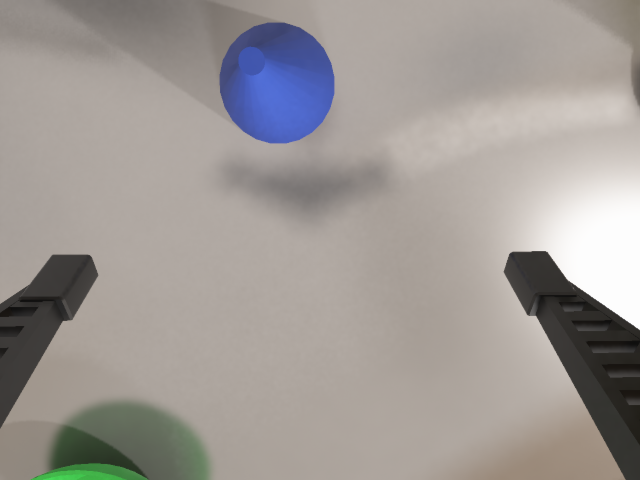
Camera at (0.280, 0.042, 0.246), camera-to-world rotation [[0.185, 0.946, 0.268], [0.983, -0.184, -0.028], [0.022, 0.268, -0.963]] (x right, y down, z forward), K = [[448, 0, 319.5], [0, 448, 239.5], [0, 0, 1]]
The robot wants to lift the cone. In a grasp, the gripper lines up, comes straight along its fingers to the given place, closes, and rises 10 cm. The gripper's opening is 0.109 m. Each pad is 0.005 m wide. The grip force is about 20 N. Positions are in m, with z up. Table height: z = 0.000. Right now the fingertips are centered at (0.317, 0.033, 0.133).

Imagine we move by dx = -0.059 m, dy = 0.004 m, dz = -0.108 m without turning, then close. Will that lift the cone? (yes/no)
yes

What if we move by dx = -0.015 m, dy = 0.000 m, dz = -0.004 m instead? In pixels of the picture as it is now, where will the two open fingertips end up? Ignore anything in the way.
(85, 208) and (495, 206)

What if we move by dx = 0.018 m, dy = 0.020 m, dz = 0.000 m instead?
(189, 314) and (583, 310)
